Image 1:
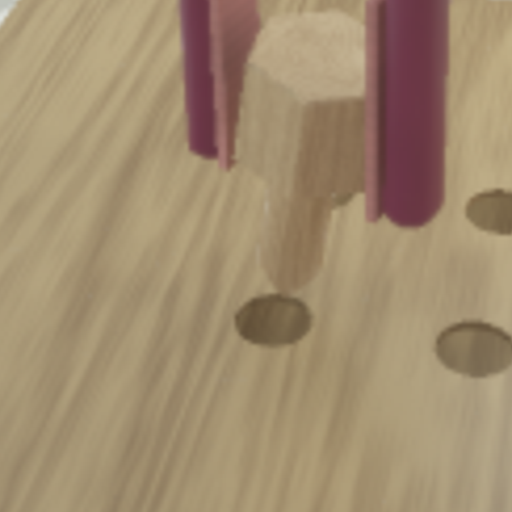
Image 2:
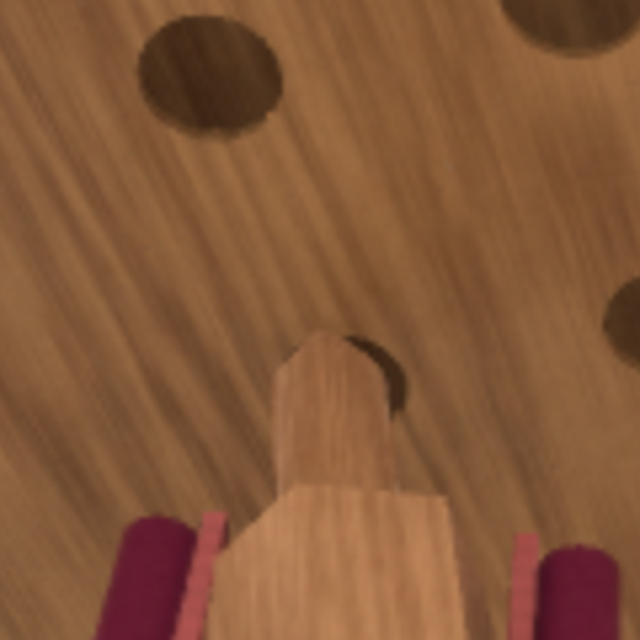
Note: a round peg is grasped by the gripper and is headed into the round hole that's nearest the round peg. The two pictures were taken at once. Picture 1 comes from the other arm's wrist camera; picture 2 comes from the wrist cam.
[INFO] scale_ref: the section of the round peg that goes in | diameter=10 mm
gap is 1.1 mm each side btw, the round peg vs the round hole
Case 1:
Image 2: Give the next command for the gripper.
Tilt the round peg's tail end 10.4° to the left, pivoting on its tip. Move the round peg 2.4 mm to the right and 5.5 mm further from the camera. Then slide it straight in.
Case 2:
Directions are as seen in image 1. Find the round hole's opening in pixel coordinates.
(273, 320)
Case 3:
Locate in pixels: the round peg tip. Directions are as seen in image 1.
(285, 287)
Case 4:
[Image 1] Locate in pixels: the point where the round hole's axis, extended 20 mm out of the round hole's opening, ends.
(270, 215)
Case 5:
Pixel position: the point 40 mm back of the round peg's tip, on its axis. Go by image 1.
(318, 90)
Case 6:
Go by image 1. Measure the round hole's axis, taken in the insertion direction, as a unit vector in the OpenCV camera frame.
[0.04, 0.87, 0.50]
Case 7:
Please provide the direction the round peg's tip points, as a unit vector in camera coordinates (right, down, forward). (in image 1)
[-0.10, 0.80, 0.59]
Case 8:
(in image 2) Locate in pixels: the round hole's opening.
(343, 386)
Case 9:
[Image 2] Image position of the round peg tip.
(324, 346)
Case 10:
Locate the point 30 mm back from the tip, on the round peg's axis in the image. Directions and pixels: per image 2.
(347, 591)
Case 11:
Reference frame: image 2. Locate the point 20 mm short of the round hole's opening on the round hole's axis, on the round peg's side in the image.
(317, 537)
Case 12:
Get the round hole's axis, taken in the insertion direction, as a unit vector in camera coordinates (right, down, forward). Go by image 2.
[0.09, -0.73, 0.67]
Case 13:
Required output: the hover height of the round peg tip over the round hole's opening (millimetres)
1.5 mm
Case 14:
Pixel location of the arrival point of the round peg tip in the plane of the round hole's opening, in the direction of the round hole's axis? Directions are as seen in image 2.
(326, 335)
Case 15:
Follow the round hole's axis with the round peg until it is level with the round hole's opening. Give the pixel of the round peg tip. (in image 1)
(285, 295)
